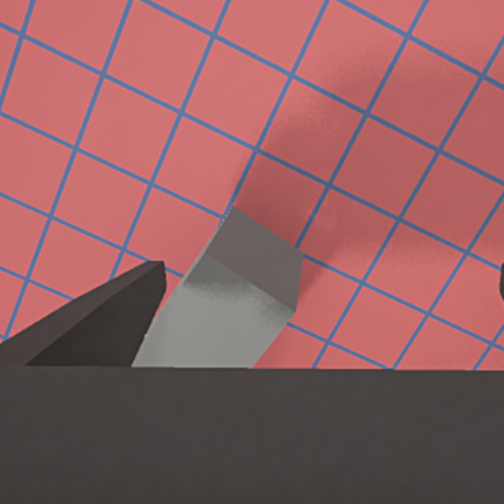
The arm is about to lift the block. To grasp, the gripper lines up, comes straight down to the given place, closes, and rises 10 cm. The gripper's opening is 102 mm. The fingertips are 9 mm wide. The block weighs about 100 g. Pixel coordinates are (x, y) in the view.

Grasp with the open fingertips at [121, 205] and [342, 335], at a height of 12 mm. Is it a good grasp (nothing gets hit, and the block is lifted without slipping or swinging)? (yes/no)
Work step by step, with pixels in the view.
Way in: clear.
The fingers overlap it by 36 mm from their tips.
Width at the pads: 34 mm
Once gripped, the pads press on it head-on.
Weight: about 100 g
Center of mass: [212, 318], 15 mm horizontally from the middle of where it's gripped
The pads can hold that.
Answer: yes
